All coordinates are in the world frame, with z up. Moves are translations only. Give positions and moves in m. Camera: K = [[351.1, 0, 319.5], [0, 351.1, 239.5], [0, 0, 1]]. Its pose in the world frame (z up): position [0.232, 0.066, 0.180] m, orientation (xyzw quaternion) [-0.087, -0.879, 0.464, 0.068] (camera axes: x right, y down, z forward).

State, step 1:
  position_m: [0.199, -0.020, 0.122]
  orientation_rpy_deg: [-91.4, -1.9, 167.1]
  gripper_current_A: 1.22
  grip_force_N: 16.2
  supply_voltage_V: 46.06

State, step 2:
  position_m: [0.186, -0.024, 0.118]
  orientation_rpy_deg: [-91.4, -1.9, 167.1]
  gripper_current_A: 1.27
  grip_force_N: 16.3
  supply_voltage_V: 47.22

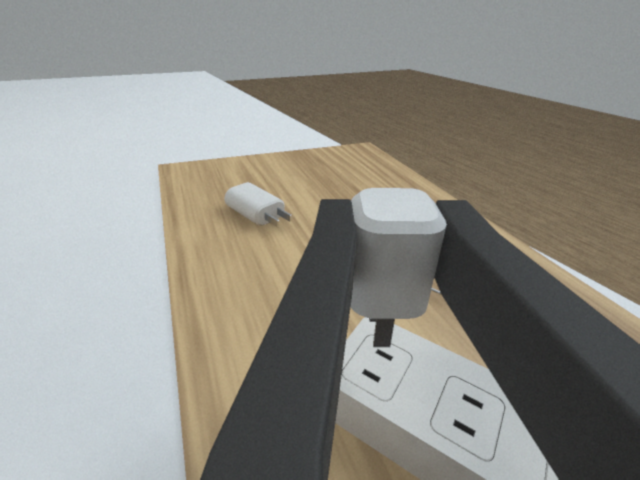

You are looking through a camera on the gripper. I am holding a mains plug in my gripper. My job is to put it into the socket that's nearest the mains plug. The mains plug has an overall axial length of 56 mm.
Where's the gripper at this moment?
[0.186, -0.024, 0.118]
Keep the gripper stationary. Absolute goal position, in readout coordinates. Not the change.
[0.186, -0.024, 0.118]
